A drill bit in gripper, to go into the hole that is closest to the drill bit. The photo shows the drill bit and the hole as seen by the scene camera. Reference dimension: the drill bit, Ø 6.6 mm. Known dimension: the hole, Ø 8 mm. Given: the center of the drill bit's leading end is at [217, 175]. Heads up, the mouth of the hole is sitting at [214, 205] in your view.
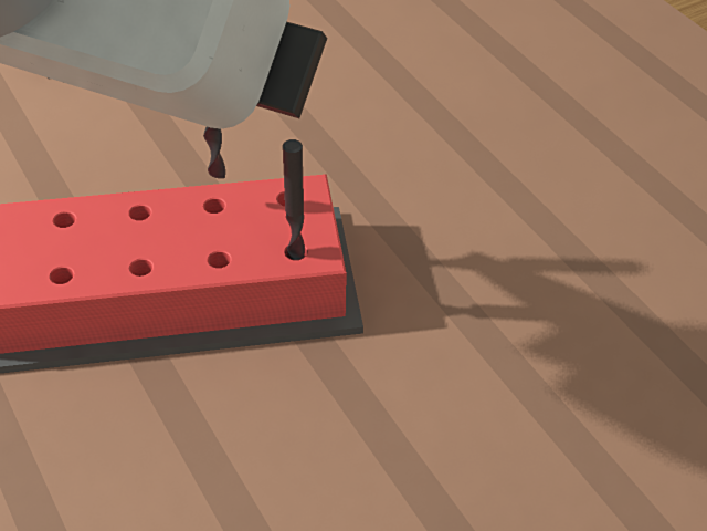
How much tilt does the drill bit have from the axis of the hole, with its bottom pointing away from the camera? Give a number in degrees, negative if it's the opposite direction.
0

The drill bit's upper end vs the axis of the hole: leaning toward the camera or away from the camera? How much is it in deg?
0°

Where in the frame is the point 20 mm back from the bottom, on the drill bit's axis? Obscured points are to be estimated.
[212, 134]

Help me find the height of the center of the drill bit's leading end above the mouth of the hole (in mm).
15.3 mm

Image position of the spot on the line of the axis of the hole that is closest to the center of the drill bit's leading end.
[211, 176]

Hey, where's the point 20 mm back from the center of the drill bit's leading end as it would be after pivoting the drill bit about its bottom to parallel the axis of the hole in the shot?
[212, 134]
